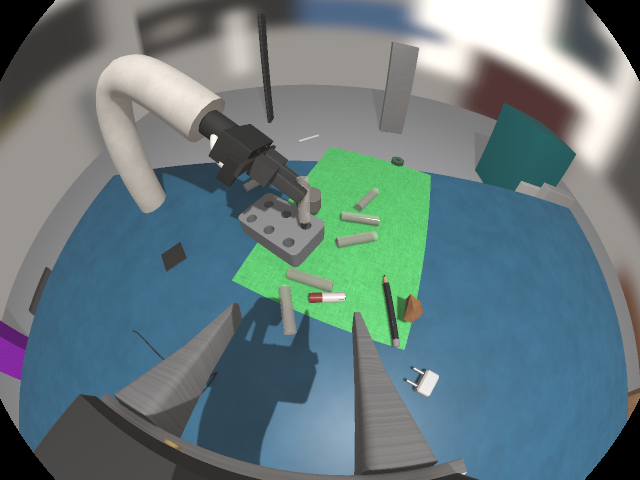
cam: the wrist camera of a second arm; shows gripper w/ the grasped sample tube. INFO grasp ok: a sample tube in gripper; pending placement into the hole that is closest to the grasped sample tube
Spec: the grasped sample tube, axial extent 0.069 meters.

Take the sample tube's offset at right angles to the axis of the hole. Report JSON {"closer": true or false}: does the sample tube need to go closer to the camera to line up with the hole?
{"closer": false}
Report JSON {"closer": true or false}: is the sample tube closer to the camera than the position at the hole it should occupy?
{"closer": true}
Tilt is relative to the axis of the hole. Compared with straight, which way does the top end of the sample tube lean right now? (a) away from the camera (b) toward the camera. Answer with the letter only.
a
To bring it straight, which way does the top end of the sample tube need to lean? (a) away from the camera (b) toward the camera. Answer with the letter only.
b
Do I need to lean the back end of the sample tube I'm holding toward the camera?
Yes.
